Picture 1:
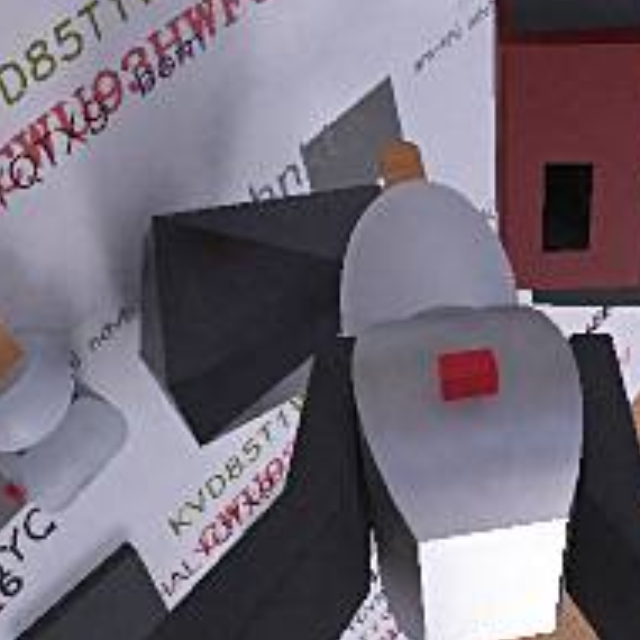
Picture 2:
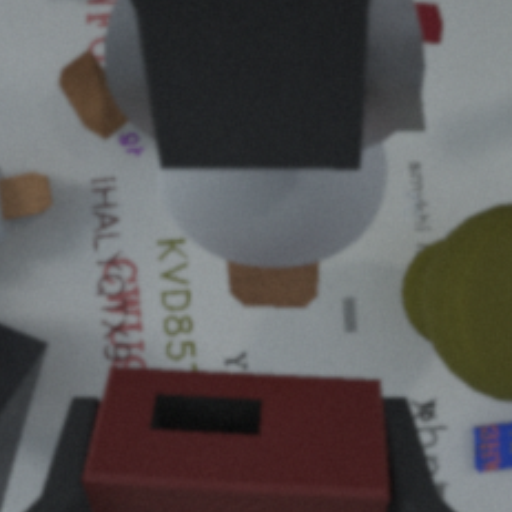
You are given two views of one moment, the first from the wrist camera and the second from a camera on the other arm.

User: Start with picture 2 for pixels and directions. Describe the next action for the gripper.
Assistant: Swing the held fitting's tail end 3 deg right and 9 deg farther from the camera, pivoting on its tip. Shift the held fitting 11.0 mm left and 23.7 mm closer to the camera. Then guide it straight in.
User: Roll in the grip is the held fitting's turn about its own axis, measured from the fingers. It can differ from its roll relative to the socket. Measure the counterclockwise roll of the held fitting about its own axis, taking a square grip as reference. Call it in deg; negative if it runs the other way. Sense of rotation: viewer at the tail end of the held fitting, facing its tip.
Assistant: 0
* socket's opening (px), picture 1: [567, 208]
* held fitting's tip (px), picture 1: [398, 171]
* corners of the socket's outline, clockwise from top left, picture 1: [544, 164], [593, 162], [588, 250], [541, 252]
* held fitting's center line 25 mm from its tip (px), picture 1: [425, 295]
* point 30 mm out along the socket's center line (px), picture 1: [587, 355]
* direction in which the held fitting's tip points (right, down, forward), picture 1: [-0.17, -0.69, 0.70]
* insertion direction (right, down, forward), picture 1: [-0.01, -0.68, 0.74]
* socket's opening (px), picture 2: [206, 414]
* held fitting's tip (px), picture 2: [274, 299]
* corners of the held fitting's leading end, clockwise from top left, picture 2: [245, 290], [304, 292], [304, 308], [244, 306]
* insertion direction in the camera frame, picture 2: [0.00, 0.67, 0.74]
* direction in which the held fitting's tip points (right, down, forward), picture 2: [0.05, 0.55, 0.84]
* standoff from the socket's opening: 2.2 mm
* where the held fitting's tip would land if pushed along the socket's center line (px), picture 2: [274, 308]
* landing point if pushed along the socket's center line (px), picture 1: [398, 162]
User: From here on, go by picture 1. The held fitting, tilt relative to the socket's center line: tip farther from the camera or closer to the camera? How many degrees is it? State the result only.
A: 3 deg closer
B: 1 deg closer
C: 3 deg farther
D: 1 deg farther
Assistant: A
